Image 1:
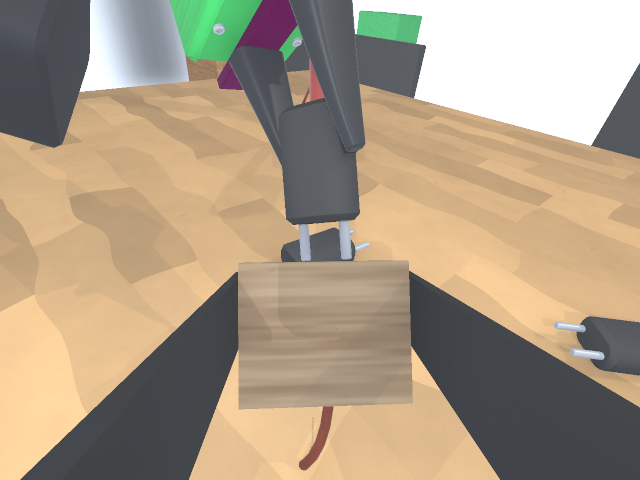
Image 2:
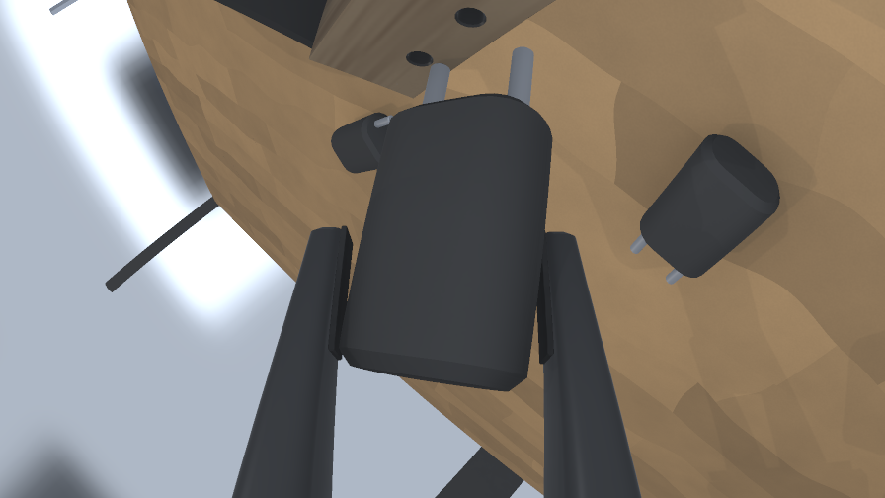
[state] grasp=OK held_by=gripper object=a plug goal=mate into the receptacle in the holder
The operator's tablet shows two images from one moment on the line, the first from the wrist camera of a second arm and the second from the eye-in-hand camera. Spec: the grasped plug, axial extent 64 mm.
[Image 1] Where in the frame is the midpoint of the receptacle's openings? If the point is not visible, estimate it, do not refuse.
(327, 261)
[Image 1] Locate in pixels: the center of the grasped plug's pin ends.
(325, 260)
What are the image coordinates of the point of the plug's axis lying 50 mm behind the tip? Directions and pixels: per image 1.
(317, 142)
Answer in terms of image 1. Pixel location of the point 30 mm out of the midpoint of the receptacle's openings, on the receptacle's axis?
(326, 187)
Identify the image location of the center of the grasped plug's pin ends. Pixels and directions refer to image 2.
(480, 60)
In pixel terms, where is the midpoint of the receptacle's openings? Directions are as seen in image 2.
(443, 39)
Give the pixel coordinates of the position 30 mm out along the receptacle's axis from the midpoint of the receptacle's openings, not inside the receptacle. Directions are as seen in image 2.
(421, 177)
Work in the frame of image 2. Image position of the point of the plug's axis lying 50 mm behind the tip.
(441, 295)
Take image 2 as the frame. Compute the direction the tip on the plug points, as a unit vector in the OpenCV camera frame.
[0.16, -0.94, 0.29]
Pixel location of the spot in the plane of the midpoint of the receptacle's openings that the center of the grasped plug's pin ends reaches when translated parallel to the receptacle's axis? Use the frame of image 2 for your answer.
(480, 58)
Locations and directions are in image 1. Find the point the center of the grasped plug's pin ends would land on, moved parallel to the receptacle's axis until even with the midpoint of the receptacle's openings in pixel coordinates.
(325, 261)
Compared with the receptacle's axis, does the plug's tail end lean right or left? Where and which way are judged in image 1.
left
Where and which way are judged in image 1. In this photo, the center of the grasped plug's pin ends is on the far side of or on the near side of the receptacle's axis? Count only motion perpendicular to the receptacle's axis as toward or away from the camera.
far side
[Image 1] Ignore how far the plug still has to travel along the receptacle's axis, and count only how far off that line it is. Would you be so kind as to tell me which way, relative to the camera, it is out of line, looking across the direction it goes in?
Away from the camera
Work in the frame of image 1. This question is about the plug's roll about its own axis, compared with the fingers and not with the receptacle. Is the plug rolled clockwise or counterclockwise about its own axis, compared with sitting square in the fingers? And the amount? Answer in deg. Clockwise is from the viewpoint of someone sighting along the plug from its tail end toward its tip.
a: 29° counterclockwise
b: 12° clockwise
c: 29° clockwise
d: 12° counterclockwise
a
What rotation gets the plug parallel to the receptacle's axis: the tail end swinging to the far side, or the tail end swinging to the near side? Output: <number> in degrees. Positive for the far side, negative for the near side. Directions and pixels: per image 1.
5
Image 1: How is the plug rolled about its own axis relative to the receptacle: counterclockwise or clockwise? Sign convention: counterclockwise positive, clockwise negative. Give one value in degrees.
-28
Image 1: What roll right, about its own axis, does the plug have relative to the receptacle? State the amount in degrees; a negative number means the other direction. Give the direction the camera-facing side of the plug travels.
-28
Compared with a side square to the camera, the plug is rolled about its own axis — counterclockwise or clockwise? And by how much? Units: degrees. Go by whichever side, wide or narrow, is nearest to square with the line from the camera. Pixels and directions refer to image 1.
clockwise, 24°
